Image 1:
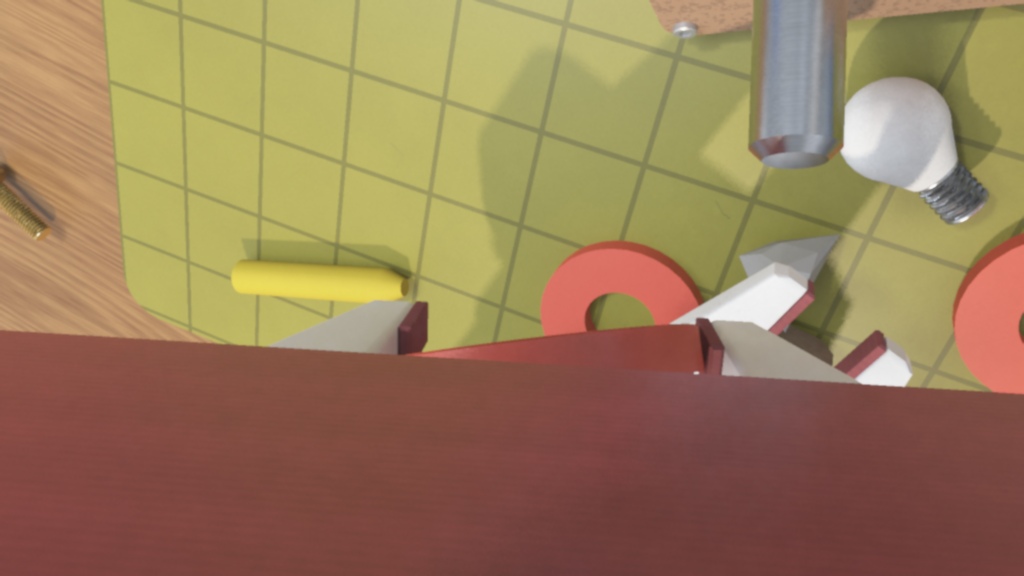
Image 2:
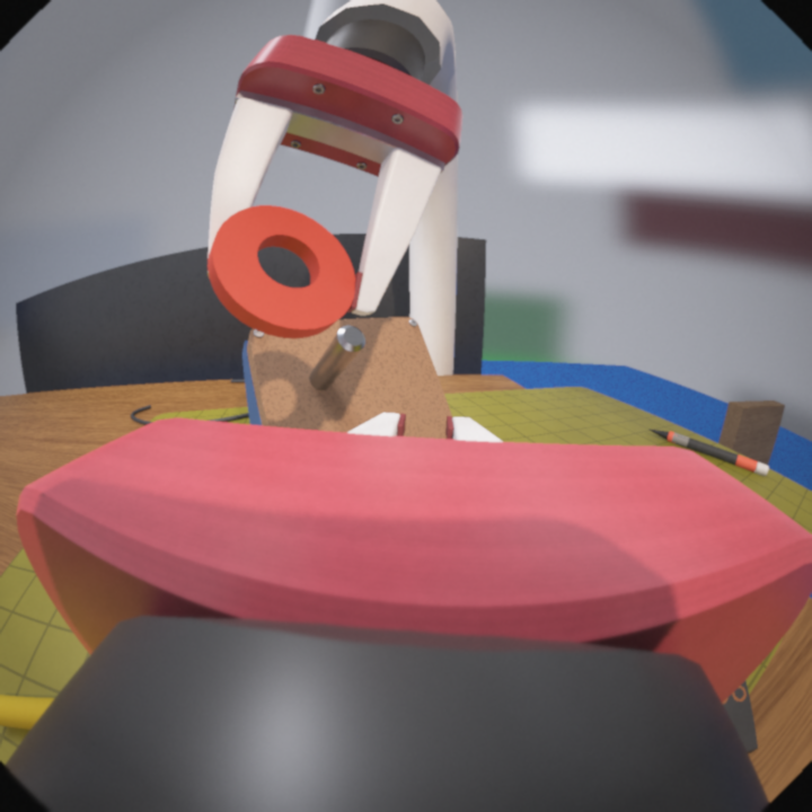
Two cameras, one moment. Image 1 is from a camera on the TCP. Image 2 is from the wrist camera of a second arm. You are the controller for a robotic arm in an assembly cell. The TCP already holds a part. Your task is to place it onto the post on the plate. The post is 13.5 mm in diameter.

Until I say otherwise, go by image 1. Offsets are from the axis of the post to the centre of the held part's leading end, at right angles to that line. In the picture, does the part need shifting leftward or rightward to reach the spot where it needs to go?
It needs shifting rightward.
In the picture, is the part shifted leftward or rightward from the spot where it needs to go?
It's shifted leftward.
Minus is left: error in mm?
-39 mm
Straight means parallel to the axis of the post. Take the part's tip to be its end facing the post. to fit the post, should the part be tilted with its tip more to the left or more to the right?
right
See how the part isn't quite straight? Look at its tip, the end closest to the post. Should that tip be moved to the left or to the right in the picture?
Right
